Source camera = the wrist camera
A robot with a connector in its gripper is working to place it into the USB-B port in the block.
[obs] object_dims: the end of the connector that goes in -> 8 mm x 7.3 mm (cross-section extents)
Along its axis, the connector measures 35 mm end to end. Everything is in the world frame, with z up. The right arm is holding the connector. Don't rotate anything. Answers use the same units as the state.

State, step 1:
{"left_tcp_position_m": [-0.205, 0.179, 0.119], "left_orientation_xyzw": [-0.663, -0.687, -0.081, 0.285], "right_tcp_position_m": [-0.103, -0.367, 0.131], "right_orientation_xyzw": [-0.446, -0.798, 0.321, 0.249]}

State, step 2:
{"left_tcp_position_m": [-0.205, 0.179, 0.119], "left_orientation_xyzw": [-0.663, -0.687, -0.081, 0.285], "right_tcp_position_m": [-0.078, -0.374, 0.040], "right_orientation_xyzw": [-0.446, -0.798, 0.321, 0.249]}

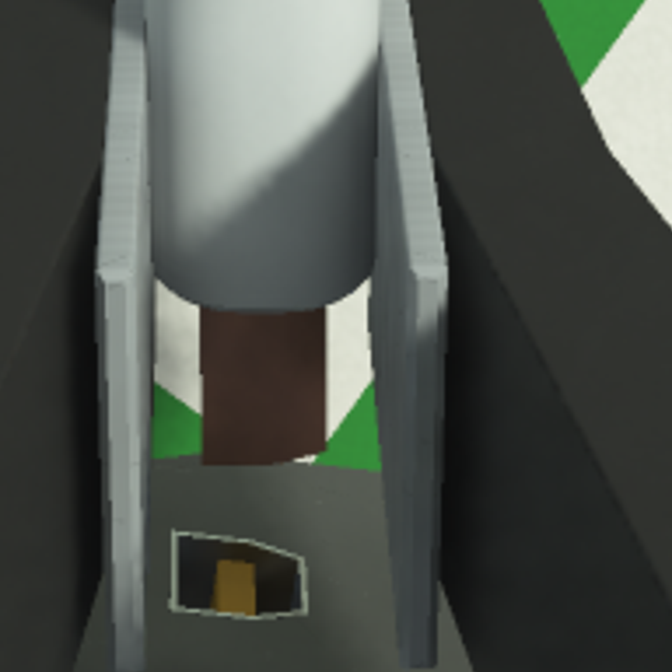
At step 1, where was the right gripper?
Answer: [-0.103, -0.367, 0.131]

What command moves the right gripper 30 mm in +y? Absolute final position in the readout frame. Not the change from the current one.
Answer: [-0.078, -0.344, 0.040]

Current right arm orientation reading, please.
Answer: [-0.446, -0.798, 0.321, 0.249]
